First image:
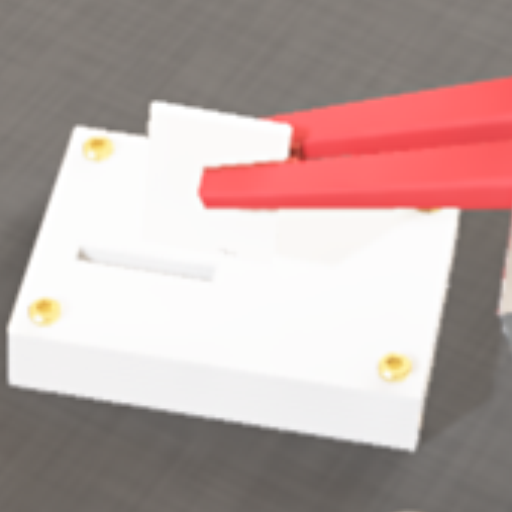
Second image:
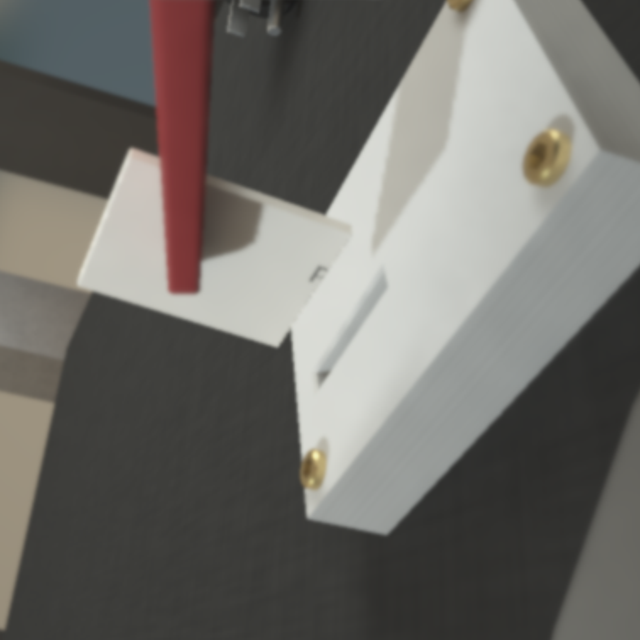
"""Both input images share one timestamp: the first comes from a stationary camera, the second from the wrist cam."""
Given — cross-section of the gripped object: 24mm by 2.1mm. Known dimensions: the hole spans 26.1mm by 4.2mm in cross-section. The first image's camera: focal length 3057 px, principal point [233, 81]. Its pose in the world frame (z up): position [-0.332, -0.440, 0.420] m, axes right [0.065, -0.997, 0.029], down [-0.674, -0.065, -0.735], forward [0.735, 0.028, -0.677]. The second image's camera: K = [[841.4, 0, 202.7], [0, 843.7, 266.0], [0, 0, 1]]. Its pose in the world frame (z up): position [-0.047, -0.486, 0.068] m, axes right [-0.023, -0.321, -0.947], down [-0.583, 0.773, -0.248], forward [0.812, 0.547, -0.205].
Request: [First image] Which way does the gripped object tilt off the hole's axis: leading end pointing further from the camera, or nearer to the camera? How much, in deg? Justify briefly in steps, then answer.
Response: Leading end at [207, 250]
30 mm back along its center line: [220, 126]
If it were straight, that would be at [211, 128]
The difference has a component of 2.1 px further from the camera
At about 3.99 px/mm, that's 2.1 / 3.99 = 0.5 mm
Its tail end leans asin(0.5 / 30) = 1° that way, so its leading end points nearer to the camera
Answer: nearer, 1°
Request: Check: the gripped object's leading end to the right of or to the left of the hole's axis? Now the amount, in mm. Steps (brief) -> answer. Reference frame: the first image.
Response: Leading end at [207, 250], hole at [145, 261]
Gap along the axis ≈ 12.1 mm
Pushed straight in, it lands at [205, 296]
Its miss has a component of 61.2 px to the right
Scale that way ≈ 5.48 px/mm
Offset = 61.2 / 5.48 = 11.2 mm
Answer: right, 11.2 mm
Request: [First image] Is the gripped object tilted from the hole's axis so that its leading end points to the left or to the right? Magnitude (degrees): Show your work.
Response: Leading end at [207, 250]
30 mm back along its center line: [220, 126]
If it were straight, that would be at [211, 128]
The difference has a component of 9.0 px to the right
At about 5.8 px/mm, that's 9.0 / 5.8 = 1.6 mm
Its tail end leans asin(1.6 / 30) = 3° that way, so its leading end points to the left
Answer: left, 3°
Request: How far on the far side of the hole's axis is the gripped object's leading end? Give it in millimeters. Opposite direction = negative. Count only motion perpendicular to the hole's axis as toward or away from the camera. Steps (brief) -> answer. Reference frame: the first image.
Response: The first image: leading end at [207, 250], hole at [145, 261]
The second image: leading end at [313, 289], hole at [347, 332]
Let g be the gap along the axis, d the offset away from the first image's camera, and s the offset to the right in the first image
s ≈ 11.2 mm
In the first image it looks 2.2 mm out along the axis: 0.69 g + 0.72 d - 0.01 s = 2.2
In the second image it looks 6.2 mm out along the axis: 0.93 g + 0.32 d - 0.2 s = 6.2
Solving: g = 11.9 mm, d = -8.2 mm
Answer: -8.2
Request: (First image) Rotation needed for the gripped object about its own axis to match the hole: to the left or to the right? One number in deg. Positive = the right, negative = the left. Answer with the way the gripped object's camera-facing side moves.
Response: -1
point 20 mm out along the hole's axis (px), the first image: [146, 183]
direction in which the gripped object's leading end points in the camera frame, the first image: [-0.08, 0.75, 0.66]
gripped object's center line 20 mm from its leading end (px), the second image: [184, 247]
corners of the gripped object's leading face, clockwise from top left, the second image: [351, 224], [353, 234], [278, 347], [277, 337]
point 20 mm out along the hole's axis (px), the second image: [231, 303]
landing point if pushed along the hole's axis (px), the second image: [388, 309]
